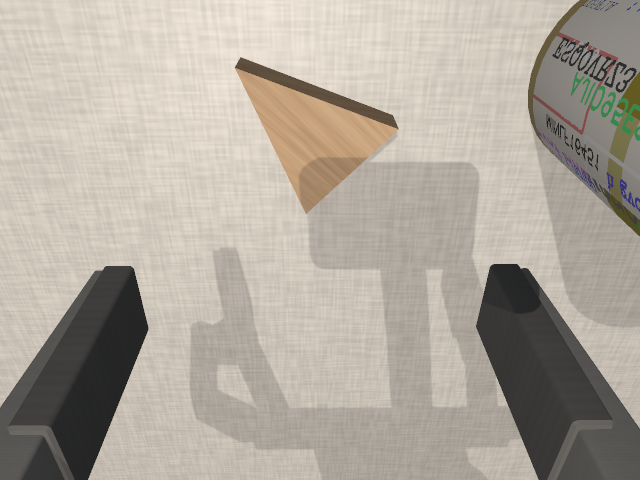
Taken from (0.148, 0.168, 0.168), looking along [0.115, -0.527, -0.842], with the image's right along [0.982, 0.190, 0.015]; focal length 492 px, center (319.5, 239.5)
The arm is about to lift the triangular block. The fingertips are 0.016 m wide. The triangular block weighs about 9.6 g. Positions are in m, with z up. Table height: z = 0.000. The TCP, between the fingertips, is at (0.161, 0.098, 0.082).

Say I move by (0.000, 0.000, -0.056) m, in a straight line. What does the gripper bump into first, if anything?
Nothing

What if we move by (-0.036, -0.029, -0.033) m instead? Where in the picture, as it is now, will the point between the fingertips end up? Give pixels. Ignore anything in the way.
(178, 285)

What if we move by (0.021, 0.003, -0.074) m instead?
(371, 167)

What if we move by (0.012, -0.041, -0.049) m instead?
(324, 302)
